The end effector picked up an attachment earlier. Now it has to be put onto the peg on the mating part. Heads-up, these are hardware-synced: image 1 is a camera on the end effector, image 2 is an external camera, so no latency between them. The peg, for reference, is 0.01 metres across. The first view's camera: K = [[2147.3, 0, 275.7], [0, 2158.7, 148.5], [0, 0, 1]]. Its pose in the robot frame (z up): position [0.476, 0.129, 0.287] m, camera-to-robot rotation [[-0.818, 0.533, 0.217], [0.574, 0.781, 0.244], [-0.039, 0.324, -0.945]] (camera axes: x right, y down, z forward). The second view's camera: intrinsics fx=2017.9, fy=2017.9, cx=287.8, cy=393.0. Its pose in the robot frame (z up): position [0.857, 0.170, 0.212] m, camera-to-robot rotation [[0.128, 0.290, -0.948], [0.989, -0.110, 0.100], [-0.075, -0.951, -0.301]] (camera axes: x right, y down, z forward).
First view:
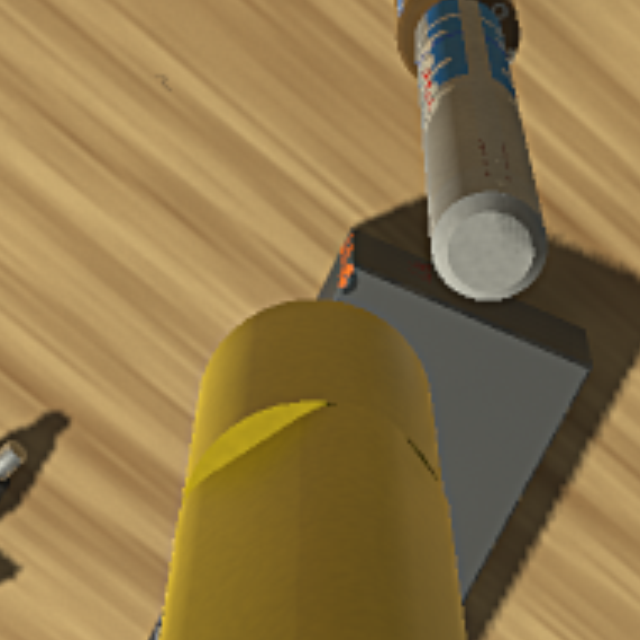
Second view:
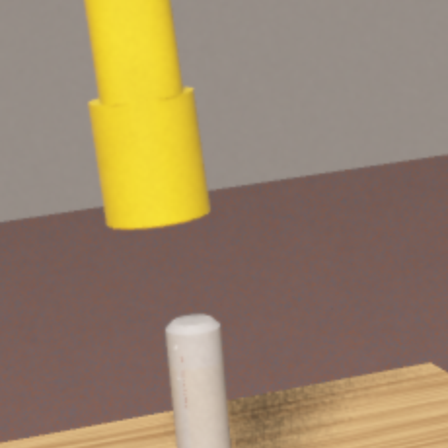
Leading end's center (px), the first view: [314, 408]
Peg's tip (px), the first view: [490, 252]
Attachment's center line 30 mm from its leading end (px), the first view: [312, 589]
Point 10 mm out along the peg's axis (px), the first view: [497, 298]
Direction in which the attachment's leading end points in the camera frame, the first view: [0.02, -0.26, 0.97]
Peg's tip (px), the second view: [192, 320]
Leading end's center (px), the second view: [158, 218]
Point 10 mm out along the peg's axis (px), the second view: [187, 266]
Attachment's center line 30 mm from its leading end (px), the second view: [133, 41]
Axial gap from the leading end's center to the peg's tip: 22 mm
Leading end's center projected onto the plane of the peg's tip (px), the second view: [170, 344]
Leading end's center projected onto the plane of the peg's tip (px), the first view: [320, 294]

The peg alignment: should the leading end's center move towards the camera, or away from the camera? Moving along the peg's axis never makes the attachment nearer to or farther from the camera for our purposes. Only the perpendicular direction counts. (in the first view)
Towards

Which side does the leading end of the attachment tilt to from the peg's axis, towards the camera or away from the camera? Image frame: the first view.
Away

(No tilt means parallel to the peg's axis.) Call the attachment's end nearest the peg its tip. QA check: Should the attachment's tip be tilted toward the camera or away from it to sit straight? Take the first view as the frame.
The tip should be tilted 3.8° toward the camera.

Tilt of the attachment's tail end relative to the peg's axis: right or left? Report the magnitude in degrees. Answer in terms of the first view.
Right, 1.2°

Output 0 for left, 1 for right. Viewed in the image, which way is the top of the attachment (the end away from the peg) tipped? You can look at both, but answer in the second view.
0

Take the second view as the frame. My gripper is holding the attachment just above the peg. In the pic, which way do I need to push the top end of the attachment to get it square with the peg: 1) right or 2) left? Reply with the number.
1
